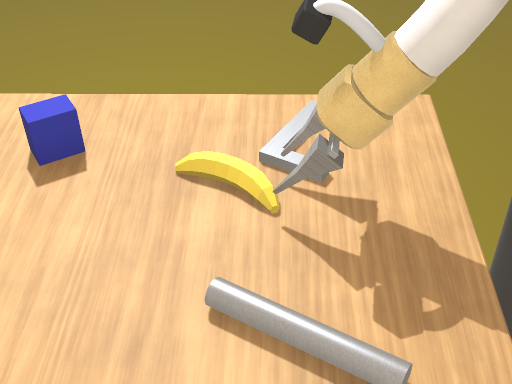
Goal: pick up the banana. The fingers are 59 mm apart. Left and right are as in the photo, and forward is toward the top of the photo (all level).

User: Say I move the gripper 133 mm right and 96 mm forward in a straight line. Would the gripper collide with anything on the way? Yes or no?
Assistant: No
